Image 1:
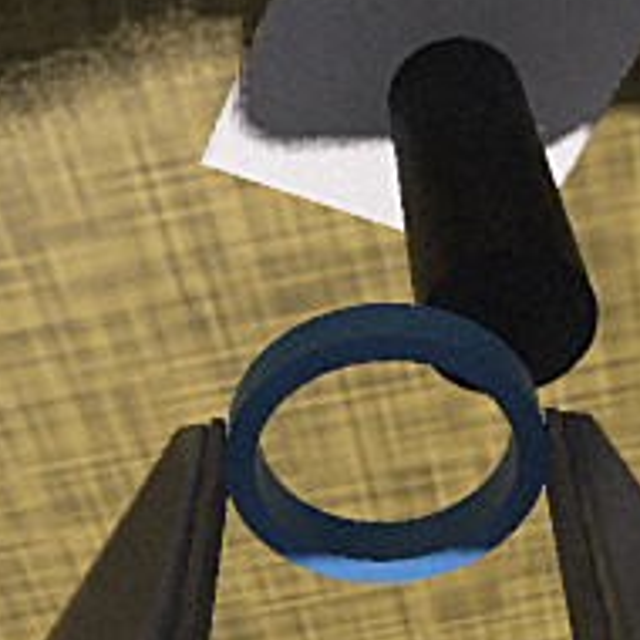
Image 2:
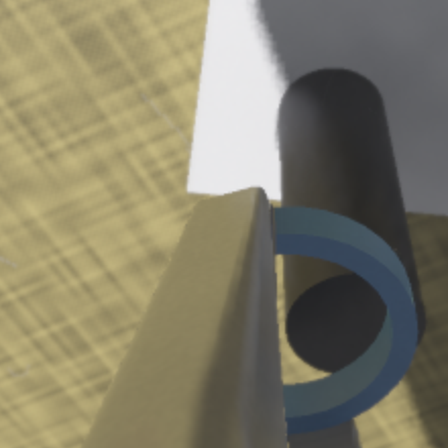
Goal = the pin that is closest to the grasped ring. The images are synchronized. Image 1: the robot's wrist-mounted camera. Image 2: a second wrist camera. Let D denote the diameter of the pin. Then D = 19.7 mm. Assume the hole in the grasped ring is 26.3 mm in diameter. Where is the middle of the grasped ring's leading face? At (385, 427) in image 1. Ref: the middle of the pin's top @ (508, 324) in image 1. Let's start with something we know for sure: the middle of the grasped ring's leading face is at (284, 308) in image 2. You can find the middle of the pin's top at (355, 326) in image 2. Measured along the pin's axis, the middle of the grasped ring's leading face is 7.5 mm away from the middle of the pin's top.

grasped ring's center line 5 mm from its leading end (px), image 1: (386, 464)
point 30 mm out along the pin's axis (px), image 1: (563, 553)
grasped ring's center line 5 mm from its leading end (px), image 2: (285, 338)
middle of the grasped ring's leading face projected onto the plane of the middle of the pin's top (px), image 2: (282, 265)
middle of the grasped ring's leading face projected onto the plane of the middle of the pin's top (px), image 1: (381, 377)

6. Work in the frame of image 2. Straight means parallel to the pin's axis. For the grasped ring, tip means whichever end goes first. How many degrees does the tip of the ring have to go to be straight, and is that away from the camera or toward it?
2.1°, toward the camera

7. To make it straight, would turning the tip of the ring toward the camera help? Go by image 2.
Yes

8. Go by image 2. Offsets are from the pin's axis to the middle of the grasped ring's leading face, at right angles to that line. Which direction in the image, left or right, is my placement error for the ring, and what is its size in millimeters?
Left, 9.3 mm

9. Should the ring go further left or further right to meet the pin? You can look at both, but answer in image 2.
right

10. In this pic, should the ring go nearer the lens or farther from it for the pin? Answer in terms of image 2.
Farther

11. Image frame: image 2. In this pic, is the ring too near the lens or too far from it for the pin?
Too near

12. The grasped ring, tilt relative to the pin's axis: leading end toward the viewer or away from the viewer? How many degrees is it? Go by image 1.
1.0 deg away

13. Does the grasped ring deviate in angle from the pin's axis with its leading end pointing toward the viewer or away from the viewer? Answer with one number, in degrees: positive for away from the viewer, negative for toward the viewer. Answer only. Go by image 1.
1.0

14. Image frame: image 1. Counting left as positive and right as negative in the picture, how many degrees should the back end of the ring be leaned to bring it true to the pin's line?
-1.9°
